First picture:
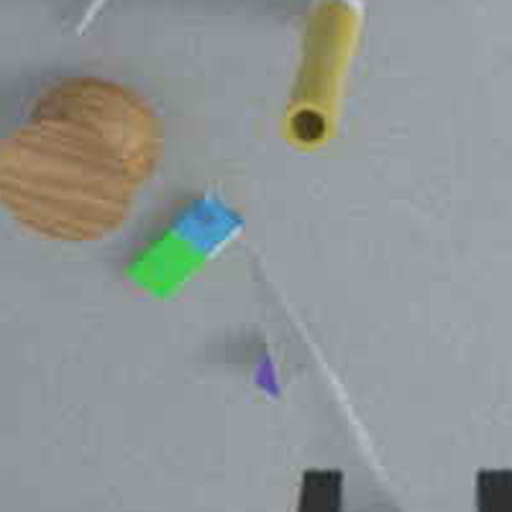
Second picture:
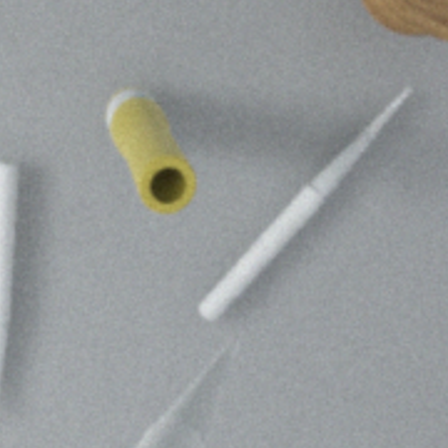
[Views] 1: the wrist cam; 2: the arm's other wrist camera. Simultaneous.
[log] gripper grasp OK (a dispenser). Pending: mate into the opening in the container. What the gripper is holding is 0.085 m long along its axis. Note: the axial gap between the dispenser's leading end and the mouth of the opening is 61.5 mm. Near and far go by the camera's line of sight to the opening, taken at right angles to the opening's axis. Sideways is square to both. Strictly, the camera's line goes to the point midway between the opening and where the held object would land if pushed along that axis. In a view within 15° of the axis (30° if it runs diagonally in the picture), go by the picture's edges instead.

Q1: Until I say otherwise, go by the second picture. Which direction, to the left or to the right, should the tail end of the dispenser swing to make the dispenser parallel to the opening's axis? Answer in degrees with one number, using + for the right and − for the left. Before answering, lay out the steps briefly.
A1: Tip at (235, 340)
30 mm back along its center line: (186, 425)
If it were straight, that would be at (281, 437)
The difference has a component of 79.8 px to the left
At about 8.72 px/mm, that's 79.8 / 8.72 = 9.2 mm
Its tail end leans asin(9.2 / 30) = 18° that way, so its tip points to the right
Answer: 18
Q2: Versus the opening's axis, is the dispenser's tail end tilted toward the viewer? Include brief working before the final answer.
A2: Tip at (235, 340)
30 mm back along its center line: (186, 425)
If it were straight, that would be at (281, 437)
The difference has a component of 42.8 px toward the viewer
At about 7.49 px/mm, that's 42.8 / 7.49 = 5.7 mm
Its tail end leans asin(5.7 / 30) = 11° that way, so its tip points away from the viewer
Answer: Yes
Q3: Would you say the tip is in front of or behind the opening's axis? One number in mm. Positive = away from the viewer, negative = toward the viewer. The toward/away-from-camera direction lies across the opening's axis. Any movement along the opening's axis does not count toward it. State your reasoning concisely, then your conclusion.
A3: The second picture: tip at (235, 340), opening at (167, 185)
The first picture: tip at (242, 238), opening at (308, 126)
Let g be the gap along the axis, d the offset away from the second picture's camera, and s the offset to the right in the second picture
s ≈ -1.2 mm
In the second picture it looks 23.9 mm out along the axis: 0.25 g + 0.97 d + 0.01 s = 23.9
In the first picture it looks 18.3 mm out along the axis: 0.41 g - 0.65 d + 0.64 s = 18.3
Solving: g = 60.8 mm, d = 9.0 mm
Answer: 9.0
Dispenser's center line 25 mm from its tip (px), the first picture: (284, 335)
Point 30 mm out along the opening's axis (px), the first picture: (292, 191)
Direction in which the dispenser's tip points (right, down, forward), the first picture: [-0.36, -0.43, 0.83]
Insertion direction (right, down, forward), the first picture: [0.00, -0.44, 0.90]
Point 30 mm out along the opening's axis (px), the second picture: (187, 225)
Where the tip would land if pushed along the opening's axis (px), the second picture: (181, 227)
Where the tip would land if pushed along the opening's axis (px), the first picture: (290, 88)
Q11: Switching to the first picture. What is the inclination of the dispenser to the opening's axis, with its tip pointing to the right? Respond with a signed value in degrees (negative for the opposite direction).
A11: -20
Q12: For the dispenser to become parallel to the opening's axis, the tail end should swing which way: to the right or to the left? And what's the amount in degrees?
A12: 20° left
